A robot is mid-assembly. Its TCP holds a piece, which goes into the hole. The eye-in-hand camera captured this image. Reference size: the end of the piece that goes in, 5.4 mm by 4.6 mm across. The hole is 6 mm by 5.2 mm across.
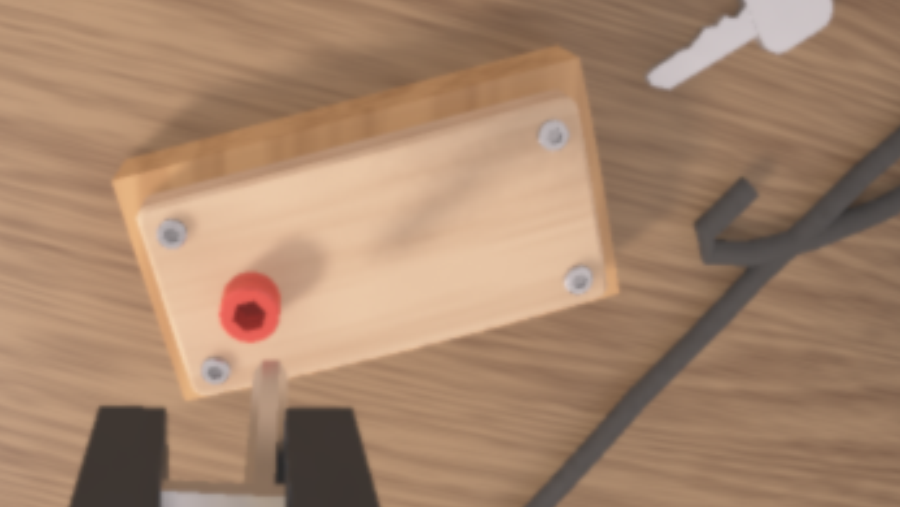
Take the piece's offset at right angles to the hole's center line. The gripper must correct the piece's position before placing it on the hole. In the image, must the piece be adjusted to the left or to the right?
To the left
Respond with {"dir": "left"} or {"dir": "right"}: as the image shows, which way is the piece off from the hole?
{"dir": "right"}
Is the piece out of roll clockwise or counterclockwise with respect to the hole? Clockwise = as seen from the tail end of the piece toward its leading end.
Clockwise
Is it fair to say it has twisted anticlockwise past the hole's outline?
No
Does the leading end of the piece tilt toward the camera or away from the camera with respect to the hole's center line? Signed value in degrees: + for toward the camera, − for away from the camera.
0
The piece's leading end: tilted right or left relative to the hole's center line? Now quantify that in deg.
0°
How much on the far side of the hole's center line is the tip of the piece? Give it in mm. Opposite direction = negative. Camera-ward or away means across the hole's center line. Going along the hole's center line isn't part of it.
5.0
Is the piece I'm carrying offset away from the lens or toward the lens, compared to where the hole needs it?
It's offset away from the lens.
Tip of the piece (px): (270, 372)
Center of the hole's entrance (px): (249, 316)
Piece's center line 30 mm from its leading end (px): (264, 477)
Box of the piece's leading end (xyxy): [254, 359, 286, 385]
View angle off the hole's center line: 25°
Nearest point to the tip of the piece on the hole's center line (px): (246, 342)
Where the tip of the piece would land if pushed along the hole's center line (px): (271, 345)
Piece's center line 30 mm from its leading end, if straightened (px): (264, 477)
